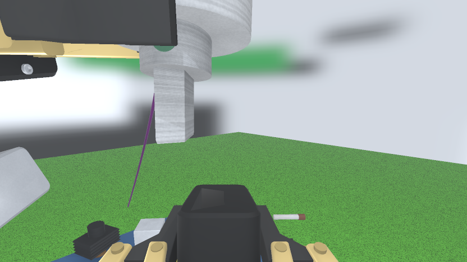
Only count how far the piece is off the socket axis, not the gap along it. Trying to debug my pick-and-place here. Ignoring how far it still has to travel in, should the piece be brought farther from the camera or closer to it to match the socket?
Farther
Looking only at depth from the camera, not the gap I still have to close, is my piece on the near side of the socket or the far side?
It's on the near side.
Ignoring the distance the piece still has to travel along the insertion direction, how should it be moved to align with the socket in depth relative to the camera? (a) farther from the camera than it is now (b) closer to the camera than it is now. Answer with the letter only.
a
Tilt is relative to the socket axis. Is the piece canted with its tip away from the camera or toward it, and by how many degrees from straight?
Tip away from the camera, 10°
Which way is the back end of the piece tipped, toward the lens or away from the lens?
Toward the lens
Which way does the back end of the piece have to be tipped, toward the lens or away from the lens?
Away from the lens
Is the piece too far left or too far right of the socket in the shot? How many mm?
Left, 13.9 mm
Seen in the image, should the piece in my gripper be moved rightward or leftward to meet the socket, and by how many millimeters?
Rightward, 13.9 mm
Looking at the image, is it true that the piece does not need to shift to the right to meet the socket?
No
